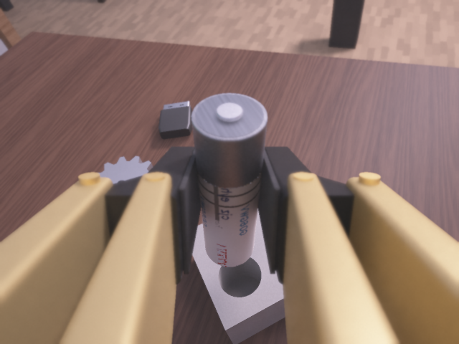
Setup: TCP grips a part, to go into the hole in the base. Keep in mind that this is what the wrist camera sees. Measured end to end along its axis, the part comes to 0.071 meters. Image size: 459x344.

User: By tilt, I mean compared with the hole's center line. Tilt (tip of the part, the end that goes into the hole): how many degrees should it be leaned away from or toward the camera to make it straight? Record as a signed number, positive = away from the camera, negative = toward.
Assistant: 2°
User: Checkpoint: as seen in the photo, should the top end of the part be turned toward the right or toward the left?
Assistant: left
